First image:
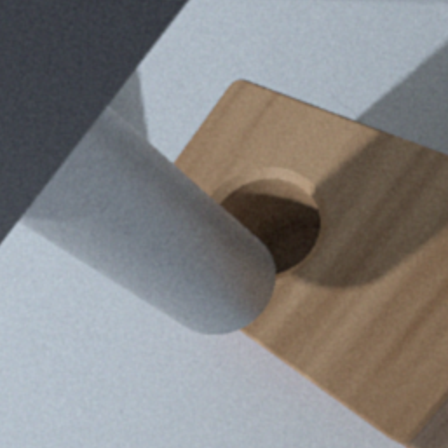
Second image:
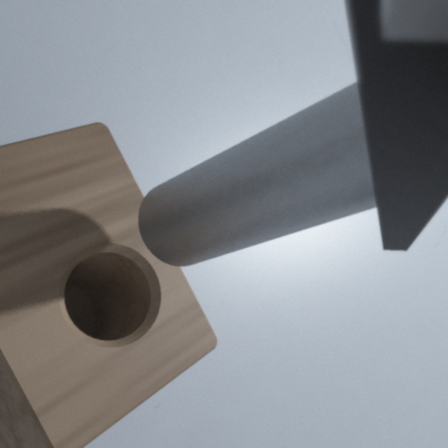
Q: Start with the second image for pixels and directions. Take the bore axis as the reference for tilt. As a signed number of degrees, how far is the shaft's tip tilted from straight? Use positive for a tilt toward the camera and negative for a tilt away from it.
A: -2°

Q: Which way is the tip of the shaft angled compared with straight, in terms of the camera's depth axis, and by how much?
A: Away from the camera, 2°

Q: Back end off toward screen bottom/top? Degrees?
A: Toward screen bottom, 3°

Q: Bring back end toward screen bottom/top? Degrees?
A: Toward screen top, 3°

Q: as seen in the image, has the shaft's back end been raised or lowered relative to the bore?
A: it's been lowered.

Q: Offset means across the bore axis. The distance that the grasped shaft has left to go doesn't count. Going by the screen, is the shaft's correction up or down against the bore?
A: The correction is down on the screen.

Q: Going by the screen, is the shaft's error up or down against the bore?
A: The error is up on the screen.

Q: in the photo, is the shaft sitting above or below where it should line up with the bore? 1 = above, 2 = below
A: 1

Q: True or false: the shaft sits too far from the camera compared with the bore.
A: True

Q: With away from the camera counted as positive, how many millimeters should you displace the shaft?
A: -15.5 mm

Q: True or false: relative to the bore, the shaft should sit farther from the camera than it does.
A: False
